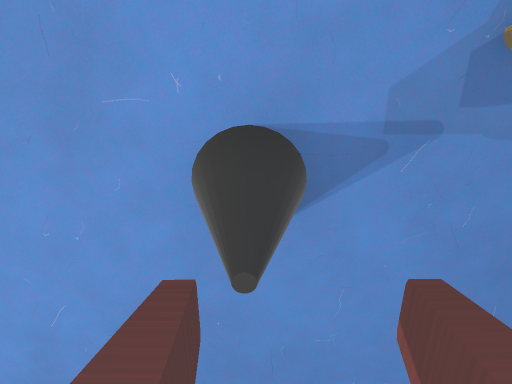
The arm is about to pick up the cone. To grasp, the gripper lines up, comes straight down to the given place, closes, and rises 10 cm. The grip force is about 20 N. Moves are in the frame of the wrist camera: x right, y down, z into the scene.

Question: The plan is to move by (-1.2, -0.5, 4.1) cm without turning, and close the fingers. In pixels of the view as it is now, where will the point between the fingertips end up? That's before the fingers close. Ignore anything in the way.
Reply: (250, 259)

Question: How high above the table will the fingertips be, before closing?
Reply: 6.1 cm

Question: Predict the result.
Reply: It's held firmly, and lifts cleanly.

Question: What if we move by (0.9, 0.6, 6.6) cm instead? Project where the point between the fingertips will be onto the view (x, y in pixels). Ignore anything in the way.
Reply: (304, 274)

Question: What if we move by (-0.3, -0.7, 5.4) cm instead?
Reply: (277, 248)
